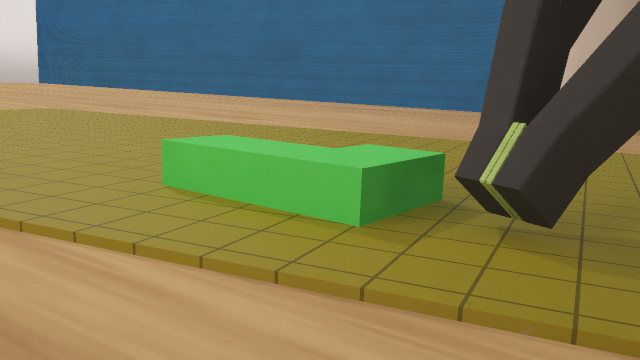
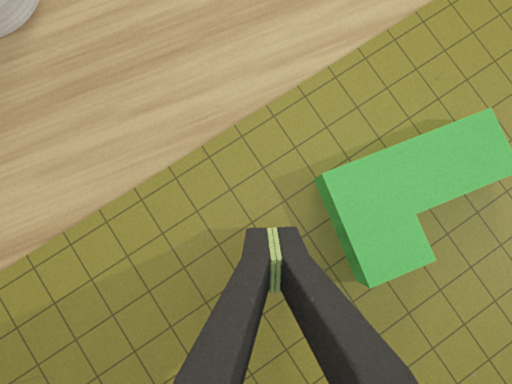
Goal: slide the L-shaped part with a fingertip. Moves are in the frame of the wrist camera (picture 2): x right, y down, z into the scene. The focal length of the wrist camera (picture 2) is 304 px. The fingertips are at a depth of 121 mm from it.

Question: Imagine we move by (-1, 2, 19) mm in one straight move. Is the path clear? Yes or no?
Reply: No

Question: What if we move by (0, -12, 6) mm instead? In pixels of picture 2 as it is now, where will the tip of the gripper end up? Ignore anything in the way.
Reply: (270, 212)
